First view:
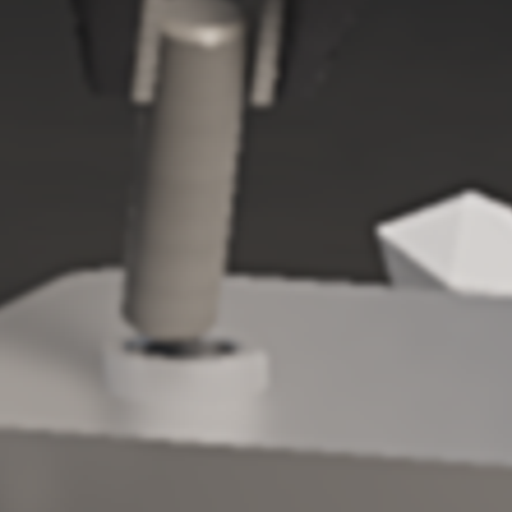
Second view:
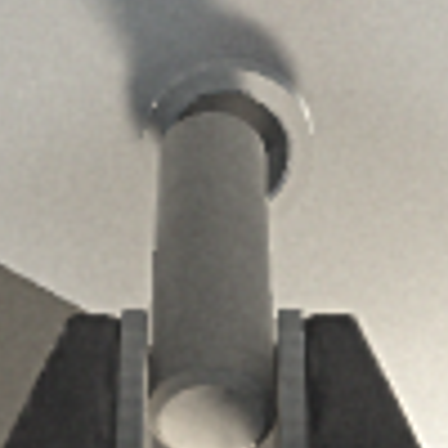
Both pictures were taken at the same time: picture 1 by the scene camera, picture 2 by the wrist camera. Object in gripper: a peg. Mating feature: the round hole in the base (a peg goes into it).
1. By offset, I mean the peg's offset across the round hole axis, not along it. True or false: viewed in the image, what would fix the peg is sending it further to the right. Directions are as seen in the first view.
True
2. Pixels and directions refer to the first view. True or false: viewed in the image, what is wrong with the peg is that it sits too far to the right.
False
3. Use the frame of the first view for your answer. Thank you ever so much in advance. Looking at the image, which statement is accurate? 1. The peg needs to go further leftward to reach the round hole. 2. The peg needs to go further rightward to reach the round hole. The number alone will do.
2
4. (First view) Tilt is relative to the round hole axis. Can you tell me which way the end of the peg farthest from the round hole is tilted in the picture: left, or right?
Right
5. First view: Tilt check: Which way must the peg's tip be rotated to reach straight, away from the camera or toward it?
The tip must be rotated 18° toward the camera.
